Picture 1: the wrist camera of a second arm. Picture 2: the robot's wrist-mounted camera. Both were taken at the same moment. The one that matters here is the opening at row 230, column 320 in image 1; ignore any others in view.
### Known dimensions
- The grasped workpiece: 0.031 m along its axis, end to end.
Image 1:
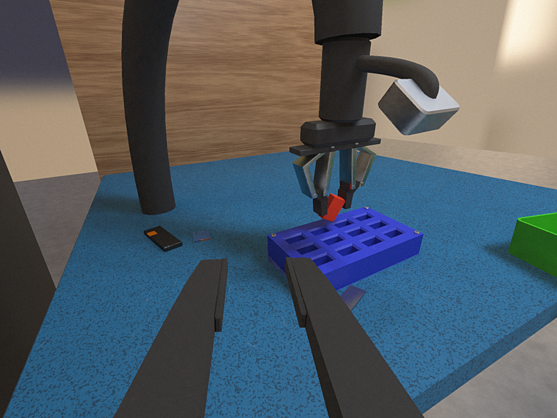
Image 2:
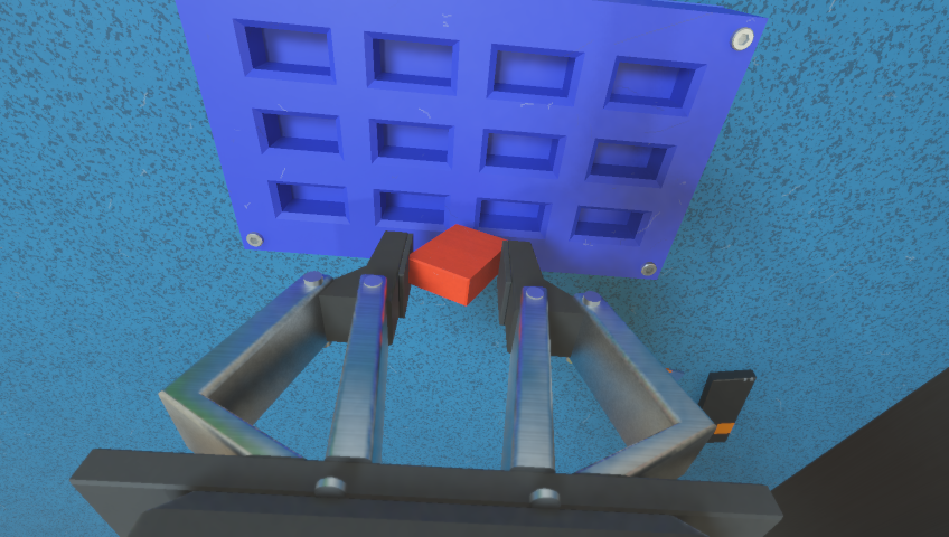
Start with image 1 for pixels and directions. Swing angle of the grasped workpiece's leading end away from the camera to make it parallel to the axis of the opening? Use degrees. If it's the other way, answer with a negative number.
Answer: 13

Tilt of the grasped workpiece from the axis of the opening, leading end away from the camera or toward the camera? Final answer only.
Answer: Toward

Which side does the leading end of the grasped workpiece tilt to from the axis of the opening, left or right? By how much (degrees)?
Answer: Left, 25°

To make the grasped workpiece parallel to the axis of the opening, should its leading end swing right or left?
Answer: Right

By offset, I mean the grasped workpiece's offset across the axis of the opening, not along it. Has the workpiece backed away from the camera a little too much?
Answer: Yes

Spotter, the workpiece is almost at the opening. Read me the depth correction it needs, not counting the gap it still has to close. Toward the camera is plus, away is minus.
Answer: +10.0 mm
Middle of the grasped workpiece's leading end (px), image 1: (325, 218)
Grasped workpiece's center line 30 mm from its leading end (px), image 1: (337, 197)
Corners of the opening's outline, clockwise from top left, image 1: (310, 230), (325, 226), (330, 229), (315, 234)
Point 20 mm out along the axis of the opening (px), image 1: (321, 215)
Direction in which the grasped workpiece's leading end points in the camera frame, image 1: [-0.45, 0.86, 0.26]
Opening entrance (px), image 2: (511, 219)
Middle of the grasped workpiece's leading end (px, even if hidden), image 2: (482, 243)
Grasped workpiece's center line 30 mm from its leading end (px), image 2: (437, 280)
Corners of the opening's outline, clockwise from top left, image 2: (481, 202), (546, 207), (540, 234), (478, 229)
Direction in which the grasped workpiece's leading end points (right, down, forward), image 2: [0.45, -0.40, 0.79]
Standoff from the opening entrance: 11.5 mm
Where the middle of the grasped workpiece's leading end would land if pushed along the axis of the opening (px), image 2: (482, 226)
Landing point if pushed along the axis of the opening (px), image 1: (325, 226)

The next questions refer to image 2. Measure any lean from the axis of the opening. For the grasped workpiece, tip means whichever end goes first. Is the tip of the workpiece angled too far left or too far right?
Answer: Too far right

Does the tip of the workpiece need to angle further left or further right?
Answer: Further left
